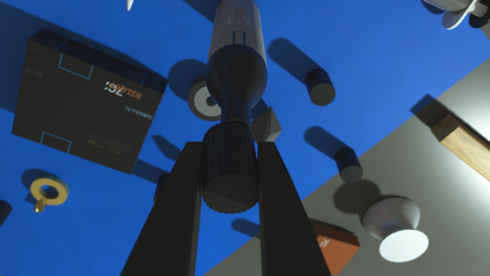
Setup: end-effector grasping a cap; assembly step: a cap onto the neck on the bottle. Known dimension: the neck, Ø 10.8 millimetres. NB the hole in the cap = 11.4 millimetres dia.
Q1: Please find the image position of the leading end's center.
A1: (228, 141)
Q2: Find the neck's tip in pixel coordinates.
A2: (235, 131)
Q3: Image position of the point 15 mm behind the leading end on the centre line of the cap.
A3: (230, 174)
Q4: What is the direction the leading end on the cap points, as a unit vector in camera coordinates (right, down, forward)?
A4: [-0.07, -0.63, 0.77]
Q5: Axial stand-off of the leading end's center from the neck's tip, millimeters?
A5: 6.9 mm
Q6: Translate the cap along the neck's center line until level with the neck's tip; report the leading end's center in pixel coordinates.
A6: (228, 130)
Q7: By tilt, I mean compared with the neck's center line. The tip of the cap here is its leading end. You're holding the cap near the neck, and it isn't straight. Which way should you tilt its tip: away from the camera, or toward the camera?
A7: away
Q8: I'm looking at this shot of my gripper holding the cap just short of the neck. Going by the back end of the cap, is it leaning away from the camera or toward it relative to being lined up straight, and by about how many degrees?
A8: Away from the camera, 5°
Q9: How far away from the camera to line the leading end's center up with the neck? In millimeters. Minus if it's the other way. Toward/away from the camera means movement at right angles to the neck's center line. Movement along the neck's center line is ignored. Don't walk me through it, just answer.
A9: +0.5
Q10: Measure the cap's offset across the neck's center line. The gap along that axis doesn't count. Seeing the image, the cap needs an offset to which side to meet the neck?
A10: The right
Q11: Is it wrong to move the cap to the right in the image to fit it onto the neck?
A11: No
